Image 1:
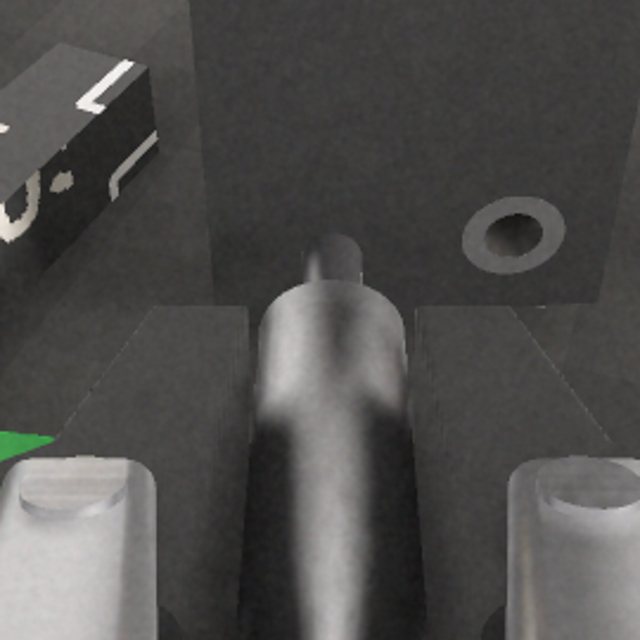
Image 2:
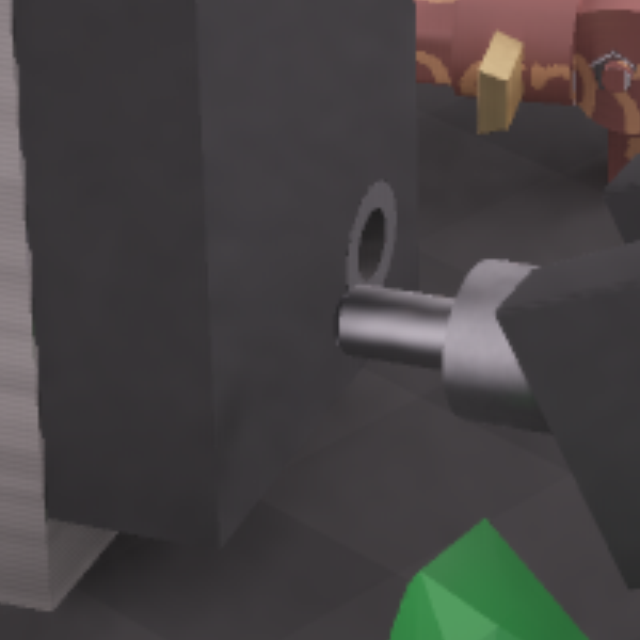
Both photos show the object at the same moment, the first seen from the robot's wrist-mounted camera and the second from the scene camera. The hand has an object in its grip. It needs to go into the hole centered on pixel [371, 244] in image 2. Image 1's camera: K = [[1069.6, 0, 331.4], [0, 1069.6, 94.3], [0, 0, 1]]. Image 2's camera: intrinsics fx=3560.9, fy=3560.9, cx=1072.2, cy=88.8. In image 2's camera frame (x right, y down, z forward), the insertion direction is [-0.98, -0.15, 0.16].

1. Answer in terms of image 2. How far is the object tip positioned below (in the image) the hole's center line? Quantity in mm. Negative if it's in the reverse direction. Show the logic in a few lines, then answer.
Leading end at (345, 318), hole at (371, 244)
Gap along the axis ≈ 5.5 mm
Pushed straight in, it lands at (276, 306)
Its miss has a component of 76.9 px down in the image
Scale that way ≈ 12.72 px/mm
Offset = 76.9 / 12.72 = 6.0 mm
=> 6.0

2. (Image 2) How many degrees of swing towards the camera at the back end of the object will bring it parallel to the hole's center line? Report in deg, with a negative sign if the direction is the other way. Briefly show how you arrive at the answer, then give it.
If it were straight, the object would be seen about 70° from end-on
It's seen about 65° from end-on
Its back end leans 70 - 65 = 5° towards the camera, so its leading end points away from the camera
=> -5

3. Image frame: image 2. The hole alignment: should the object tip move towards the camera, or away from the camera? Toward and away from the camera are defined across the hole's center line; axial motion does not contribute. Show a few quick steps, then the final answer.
Image 2: leading end at (345, 318), hole at (371, 244)
Image 1: leading end at (331, 250), hole at (513, 235)
Let g be the gap along the axis, d the offset away from image 2's camera, and s the offset downward in image 2
s ≈ 6.0 mm
In image 2 it looks -0.9 mm out along the axis: 0.94 g + 0.33 d = -0.9
In image 1 it looks -16.5 mm across the axis (right is positive): 0.65 d - 0.76 s = -16.5
Solving: g = 5.5 mm, d = -18.4 mm
=> away
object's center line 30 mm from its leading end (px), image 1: (331, 530)
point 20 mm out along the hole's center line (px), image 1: (562, 394)
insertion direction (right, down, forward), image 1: [-0.07, -0.57, 0.82]
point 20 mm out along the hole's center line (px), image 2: (605, 283)
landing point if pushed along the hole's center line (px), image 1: (327, 211)
